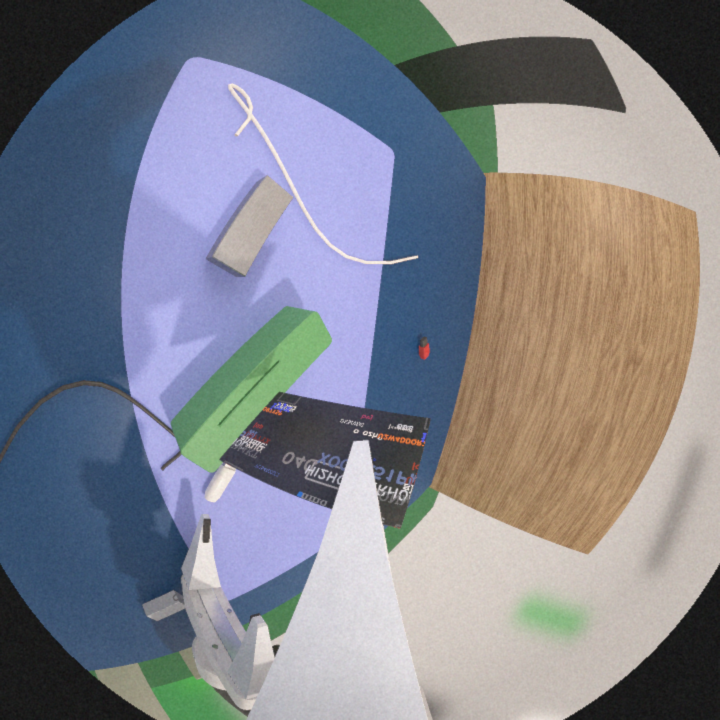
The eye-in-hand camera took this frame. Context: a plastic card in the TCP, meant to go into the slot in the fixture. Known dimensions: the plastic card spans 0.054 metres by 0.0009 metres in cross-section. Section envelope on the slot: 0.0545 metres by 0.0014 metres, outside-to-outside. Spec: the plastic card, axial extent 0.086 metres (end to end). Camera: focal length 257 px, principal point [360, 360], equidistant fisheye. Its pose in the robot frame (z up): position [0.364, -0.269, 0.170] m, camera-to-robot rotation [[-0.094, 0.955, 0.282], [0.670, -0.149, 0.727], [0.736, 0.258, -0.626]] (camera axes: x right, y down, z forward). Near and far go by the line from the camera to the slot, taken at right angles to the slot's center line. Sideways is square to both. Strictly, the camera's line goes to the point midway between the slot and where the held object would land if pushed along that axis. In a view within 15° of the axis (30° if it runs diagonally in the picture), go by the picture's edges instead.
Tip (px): [251, 422]
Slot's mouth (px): [249, 392]
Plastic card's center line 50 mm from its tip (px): [335, 448]
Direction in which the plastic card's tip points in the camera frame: [-0.93, -0.10, 0.36]
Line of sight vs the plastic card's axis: 47.8 deg
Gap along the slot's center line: 22.7 mm
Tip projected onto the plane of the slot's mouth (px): [234, 405]
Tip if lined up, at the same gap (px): [266, 408]

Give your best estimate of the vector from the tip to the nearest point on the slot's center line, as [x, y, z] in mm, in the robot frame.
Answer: [-6.1, 10.1, 0.0]

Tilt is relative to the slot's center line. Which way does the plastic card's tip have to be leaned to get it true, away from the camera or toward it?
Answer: Away

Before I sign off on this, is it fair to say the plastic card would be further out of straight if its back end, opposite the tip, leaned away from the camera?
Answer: Yes

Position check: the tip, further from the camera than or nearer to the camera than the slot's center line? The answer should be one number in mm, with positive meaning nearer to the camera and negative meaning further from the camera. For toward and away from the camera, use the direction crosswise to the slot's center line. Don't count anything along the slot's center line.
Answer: 1.2

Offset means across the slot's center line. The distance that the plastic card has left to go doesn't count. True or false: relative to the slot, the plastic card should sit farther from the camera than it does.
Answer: True

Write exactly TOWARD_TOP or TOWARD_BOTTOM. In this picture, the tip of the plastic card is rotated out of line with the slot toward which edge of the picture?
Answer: TOWARD_BOTTOM

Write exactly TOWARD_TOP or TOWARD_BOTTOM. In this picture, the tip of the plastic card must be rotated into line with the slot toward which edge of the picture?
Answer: TOWARD_TOP

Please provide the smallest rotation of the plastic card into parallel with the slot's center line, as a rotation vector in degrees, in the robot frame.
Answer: [20, 6, 0]

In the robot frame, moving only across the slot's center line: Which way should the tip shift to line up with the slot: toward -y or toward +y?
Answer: +y

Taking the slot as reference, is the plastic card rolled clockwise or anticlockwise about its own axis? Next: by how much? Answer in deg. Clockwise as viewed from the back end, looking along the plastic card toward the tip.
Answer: Clockwise, 17.1 deg

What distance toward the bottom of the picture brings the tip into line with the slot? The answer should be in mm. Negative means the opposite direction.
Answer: -11.7
